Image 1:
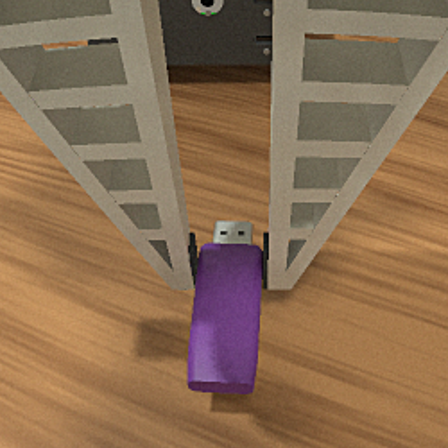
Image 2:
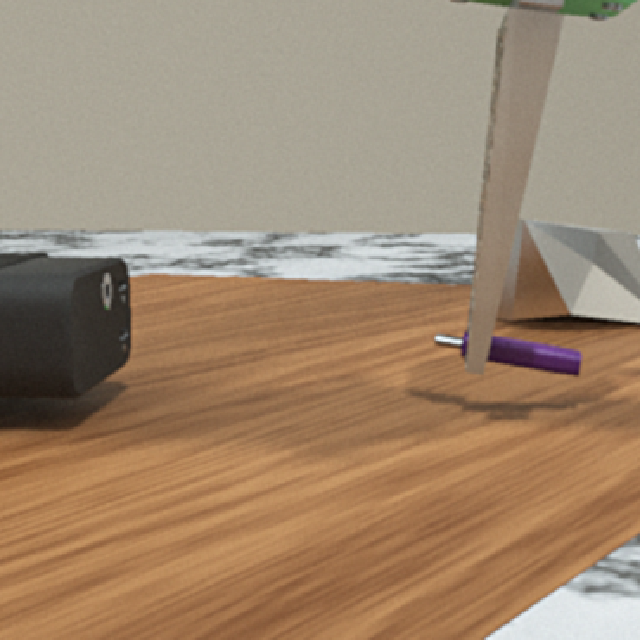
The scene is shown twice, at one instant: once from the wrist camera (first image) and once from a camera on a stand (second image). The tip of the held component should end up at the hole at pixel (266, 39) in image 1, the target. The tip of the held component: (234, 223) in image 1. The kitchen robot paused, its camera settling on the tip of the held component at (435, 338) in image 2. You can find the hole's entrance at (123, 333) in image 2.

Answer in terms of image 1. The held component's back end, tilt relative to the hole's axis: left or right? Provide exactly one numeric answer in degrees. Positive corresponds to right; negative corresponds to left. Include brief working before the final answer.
Tip at (234, 223)
30 mm back along its center line: (223, 353)
If it were straight, that would be at (227, 340)
The difference has a component of 4.1 px left
At about 5.48 px/mm, that's 4.1 / 5.48 = 0.7 mm
Its back end leans asin(0.7 / 30) = 1° that way, so its tip points right
So: -1
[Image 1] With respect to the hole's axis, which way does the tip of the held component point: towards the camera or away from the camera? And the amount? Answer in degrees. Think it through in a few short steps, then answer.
If it were straight, the held component would be seen about 44° from end-on
It's seen about 53° from end-on
Its back end leans 53 - 44 = 9° away from the camera, so its tip points towards the camera
So: Towards, 9 deg
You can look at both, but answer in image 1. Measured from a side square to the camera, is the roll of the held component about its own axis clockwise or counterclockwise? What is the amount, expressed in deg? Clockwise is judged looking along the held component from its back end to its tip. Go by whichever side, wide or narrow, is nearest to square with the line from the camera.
Counterclockwise, 5 deg
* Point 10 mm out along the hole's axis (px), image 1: (266, 53)
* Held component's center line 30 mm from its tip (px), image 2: (552, 359)
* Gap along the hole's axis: 87.3 mm
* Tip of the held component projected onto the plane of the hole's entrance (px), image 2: (118, 337)
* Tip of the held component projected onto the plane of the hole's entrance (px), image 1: (246, 40)
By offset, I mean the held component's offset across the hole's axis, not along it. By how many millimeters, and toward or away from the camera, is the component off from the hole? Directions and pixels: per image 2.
6.4 mm toward the camera.
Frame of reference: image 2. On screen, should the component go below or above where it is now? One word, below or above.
above
